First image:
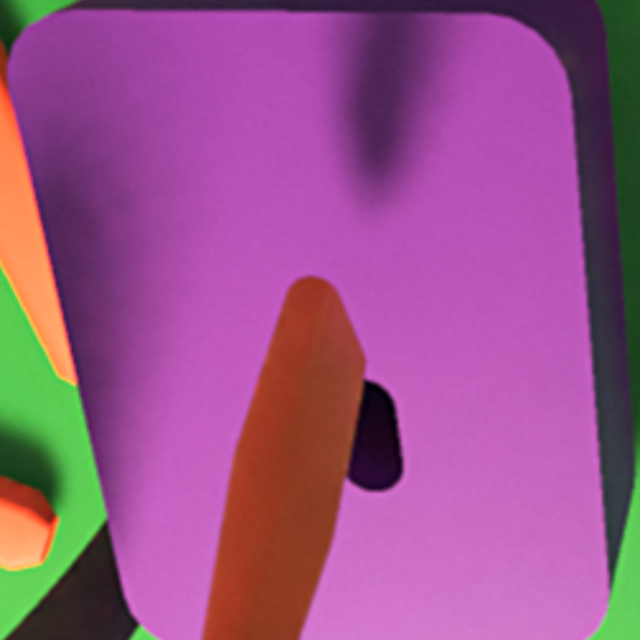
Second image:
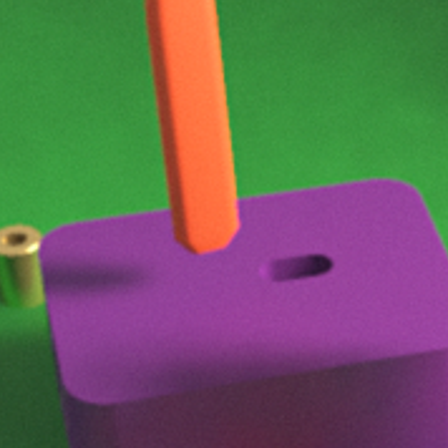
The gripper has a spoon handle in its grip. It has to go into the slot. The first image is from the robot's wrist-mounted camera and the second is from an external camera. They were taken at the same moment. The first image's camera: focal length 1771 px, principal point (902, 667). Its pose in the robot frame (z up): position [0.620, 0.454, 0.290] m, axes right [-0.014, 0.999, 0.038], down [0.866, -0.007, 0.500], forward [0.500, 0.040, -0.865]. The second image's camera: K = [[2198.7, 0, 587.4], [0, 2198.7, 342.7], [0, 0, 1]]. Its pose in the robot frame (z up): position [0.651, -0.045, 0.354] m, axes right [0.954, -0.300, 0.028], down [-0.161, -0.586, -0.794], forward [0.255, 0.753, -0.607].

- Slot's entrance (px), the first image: (368, 436)
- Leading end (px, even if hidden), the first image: (328, 321)
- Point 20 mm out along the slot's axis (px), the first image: (335, 493)
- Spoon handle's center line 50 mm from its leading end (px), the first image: (292, 467)
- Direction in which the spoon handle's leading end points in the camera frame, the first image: [-0.19, -0.49, 0.85]
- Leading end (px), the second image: (207, 247)
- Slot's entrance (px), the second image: (296, 267)
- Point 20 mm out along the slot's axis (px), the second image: (292, 198)
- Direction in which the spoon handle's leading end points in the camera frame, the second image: [0.02, 0.88, 0.48]
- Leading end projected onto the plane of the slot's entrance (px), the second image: (210, 281)
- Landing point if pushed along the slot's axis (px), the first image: (346, 298)
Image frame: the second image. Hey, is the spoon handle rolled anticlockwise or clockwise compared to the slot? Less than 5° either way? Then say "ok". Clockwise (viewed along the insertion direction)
Anticlockwise
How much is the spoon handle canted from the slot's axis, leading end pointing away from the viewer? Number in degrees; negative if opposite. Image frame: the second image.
-9
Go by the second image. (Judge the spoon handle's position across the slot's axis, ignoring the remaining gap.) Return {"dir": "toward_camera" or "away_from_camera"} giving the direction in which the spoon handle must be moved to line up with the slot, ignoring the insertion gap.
{"dir": "away_from_camera"}
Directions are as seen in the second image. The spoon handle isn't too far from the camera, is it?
No, it isn't.
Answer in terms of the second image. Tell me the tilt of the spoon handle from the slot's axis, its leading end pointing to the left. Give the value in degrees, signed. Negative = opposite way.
-1
